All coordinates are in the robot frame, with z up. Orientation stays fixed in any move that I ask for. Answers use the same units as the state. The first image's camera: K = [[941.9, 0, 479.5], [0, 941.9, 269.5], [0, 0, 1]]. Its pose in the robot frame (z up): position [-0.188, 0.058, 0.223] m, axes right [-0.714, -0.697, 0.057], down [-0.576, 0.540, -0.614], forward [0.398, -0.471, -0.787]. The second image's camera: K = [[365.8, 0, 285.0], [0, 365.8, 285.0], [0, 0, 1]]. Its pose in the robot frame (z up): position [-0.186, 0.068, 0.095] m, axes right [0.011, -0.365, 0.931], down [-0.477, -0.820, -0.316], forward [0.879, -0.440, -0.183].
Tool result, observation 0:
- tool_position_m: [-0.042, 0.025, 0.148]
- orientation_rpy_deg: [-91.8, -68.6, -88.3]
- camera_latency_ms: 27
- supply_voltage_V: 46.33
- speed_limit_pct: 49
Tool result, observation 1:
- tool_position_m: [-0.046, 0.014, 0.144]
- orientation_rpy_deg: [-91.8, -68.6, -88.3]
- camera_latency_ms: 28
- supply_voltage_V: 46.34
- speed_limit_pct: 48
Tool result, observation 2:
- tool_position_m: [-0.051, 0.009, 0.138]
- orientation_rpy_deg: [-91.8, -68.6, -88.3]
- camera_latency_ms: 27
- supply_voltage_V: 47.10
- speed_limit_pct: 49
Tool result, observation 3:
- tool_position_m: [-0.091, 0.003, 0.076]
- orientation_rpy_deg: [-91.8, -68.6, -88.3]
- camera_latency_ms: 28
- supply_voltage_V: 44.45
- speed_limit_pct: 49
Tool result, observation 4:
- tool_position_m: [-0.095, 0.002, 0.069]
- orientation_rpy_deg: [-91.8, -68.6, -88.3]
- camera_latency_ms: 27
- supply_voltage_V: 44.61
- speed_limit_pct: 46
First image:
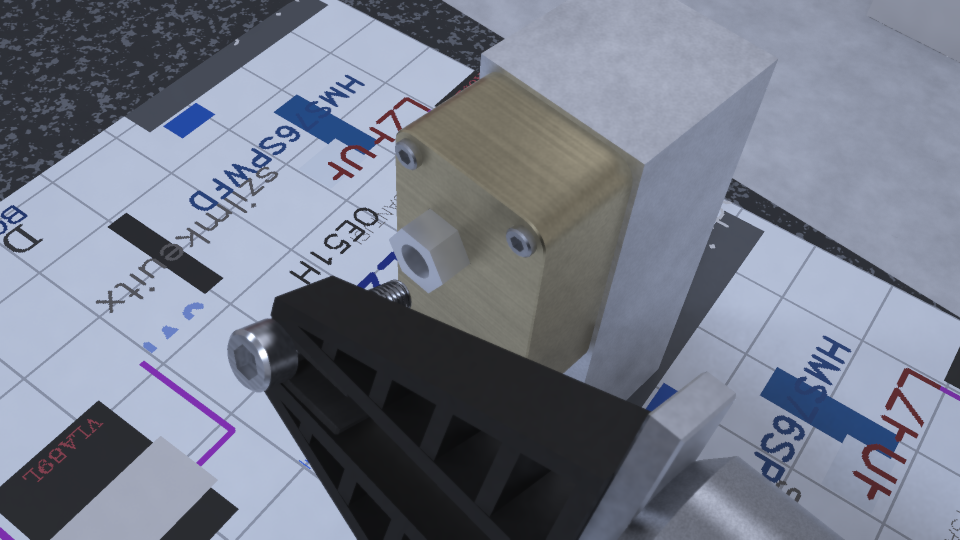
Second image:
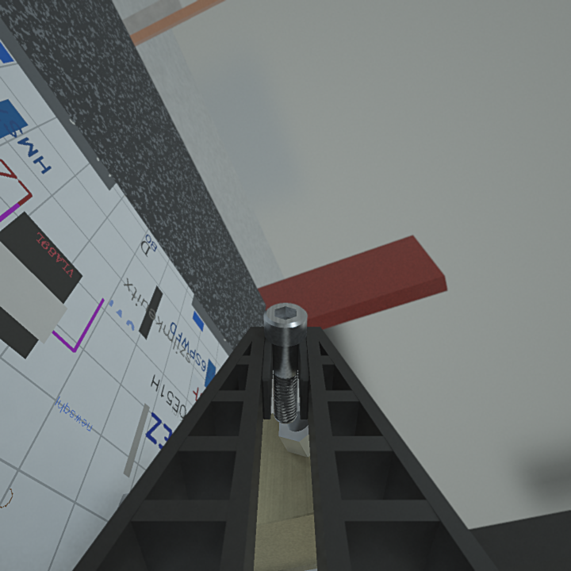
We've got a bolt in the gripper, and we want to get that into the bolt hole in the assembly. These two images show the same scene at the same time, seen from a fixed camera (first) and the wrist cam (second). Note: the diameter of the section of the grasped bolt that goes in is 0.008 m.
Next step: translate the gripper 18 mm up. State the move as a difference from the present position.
[0.000, 0.000, 0.018]
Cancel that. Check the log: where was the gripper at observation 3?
[-0.091, 0.003, 0.076]
